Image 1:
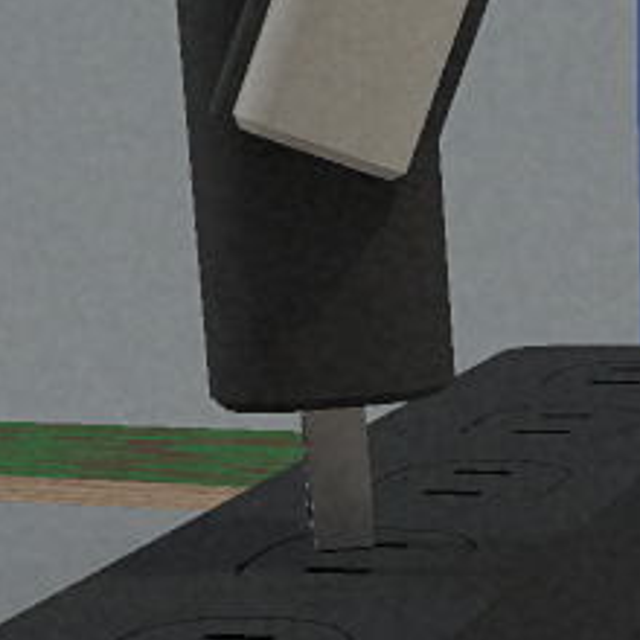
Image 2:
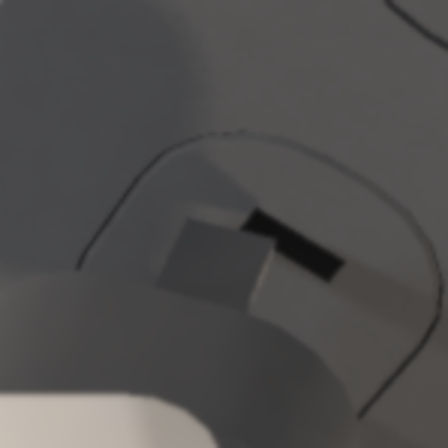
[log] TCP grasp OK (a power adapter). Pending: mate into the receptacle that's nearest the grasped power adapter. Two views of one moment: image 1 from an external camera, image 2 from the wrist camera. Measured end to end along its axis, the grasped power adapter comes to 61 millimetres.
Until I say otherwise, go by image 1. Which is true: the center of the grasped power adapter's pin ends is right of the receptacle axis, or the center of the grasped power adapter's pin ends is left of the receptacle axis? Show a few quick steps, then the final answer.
Leading end at [341, 538], receptacle at [357, 557]
Gap along the axis ≈ 2.0 mm
Pushed straight in, it lands at [342, 556]
Its miss has a component of 15.0 px left
Scale that way ≈ 9.26 px/mm
Offset = 15.0 / 9.26 = 1.6 mm
=> Left
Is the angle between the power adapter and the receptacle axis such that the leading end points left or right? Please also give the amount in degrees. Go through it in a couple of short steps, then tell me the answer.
Leading end at [341, 538]
30 mm back along its center line: [320, 262]
If it were straight, that would be at [327, 262]
The difference has a component of 6.7 px left
At about 9.44 px/mm, that's 6.7 / 9.44 = 0.7 mm
Its back end leans asin(0.7 / 30) = 1° that way, so its leading end points right
=> Right, 1°
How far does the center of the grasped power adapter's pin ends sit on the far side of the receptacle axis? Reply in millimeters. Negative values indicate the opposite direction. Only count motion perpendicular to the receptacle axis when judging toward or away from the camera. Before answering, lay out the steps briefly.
Image 1: leading end at [341, 538], receptacle at [357, 557]
Image 2: leading end at [221, 304], receptacle at [248, 300]
Let g be the gap along the axis, d the offset away from image 1's camera, and s the offset to the right in image 1
s ≈ -1.6 mm
In image 1 it looks 2.1 mm out along the axis: 0.98 g + 0.22 d = 2.1
In image 2 it looks 1.0 mm out along the axis: 0.64 g - 0.77 d - 0.09 s = 1.0
Solving: g = 2.0 mm, d = 0.6 mm
=> 0.6
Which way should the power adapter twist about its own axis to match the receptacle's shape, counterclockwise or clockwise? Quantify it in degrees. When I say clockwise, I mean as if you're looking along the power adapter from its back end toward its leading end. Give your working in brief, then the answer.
Across its leading end, its midline runs from [312, 541] to [370, 536]
Matched to the receptacle, that would run from [314, 538] to [369, 538]
So it's rolled about 23° counterclockwise
=> Clockwise, 23°
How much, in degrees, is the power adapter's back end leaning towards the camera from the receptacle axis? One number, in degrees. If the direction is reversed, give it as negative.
-1
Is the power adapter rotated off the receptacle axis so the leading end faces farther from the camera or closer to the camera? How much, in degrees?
Closer, 1°
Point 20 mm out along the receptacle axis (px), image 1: [348, 374]
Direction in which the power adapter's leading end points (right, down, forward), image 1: [0.09, 0.98, 0.18]
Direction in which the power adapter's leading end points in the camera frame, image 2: [0.40, -0.49, 0.77]
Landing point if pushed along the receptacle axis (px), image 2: [228, 287]
